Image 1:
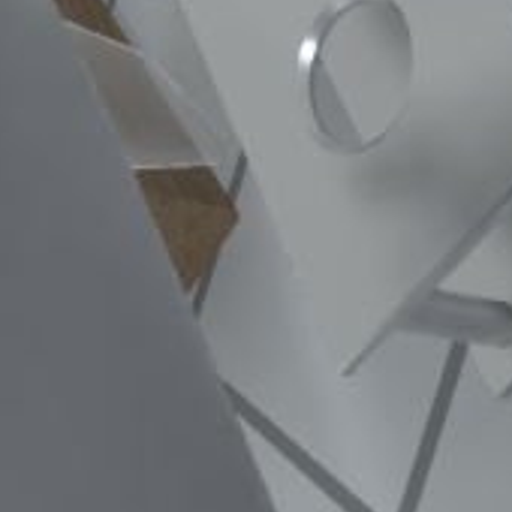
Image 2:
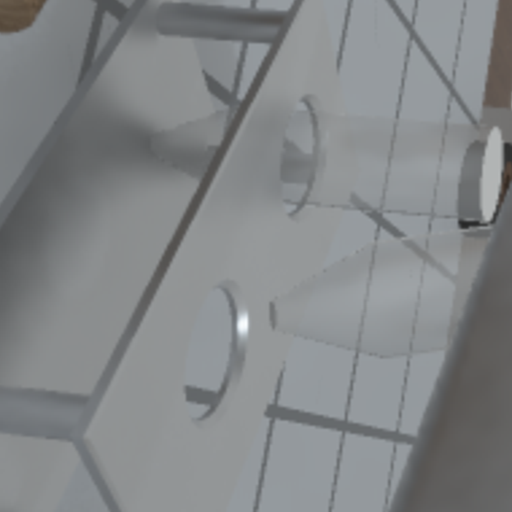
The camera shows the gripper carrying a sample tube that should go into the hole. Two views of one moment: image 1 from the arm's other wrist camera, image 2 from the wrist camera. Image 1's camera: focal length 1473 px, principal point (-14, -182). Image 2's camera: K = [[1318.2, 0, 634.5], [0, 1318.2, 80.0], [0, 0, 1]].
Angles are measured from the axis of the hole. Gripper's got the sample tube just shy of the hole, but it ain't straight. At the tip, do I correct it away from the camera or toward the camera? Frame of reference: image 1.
Away

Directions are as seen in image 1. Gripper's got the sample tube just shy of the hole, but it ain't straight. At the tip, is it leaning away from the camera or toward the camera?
Toward

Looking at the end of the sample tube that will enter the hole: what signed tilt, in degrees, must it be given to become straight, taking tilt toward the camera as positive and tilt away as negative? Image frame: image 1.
-14°

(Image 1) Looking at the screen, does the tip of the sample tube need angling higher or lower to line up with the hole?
Higher

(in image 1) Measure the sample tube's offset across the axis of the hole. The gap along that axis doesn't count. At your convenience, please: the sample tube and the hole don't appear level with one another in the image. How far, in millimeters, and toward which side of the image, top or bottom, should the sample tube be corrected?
Toward the top, 11.9 mm

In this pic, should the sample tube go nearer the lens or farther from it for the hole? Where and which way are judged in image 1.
Nearer

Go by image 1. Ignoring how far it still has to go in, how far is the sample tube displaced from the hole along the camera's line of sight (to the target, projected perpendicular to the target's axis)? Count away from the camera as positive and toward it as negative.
+6.2 mm

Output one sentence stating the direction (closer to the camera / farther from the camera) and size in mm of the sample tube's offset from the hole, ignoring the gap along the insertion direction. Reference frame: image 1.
The sample tube is 6.2 mm farther from the camera.
